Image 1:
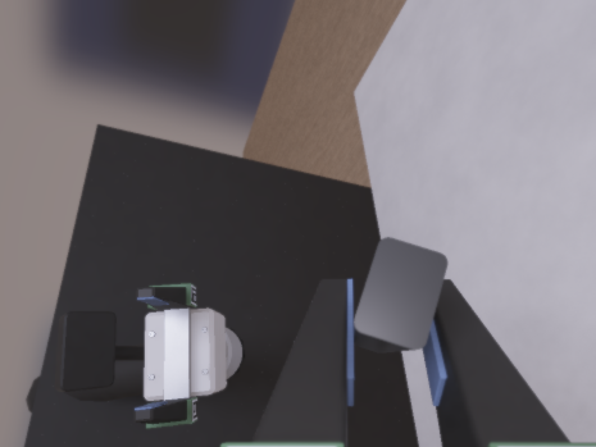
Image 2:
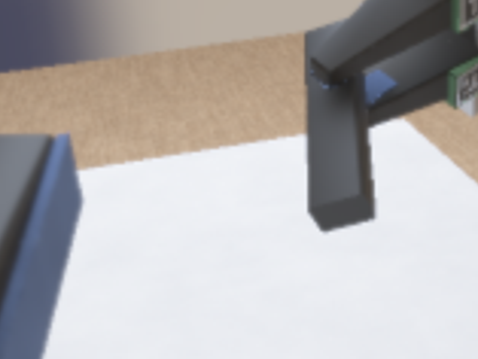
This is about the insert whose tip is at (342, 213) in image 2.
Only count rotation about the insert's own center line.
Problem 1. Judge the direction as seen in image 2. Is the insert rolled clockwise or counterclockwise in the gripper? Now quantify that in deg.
18.0 degrees counterclockwise

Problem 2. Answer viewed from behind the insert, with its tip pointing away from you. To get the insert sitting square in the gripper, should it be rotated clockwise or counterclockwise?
Counterclockwise

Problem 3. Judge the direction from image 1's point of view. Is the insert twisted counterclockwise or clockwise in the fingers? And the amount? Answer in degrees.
18.0 degrees clockwise

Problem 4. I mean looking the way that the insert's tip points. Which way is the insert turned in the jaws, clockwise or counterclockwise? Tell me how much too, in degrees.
18.0 degrees clockwise
